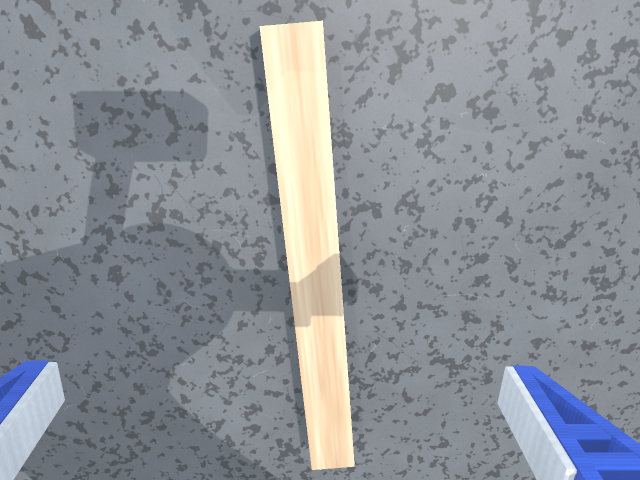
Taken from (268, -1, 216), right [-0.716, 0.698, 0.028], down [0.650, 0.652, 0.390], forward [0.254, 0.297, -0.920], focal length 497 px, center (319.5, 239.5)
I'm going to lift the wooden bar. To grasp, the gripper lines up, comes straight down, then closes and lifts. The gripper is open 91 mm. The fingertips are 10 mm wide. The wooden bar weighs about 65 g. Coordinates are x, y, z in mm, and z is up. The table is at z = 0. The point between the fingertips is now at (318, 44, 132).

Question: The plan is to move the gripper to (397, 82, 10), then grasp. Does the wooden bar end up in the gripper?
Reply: No.

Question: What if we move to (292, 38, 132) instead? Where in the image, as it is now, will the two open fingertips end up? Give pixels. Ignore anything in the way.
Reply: (116, 280) and (592, 288)
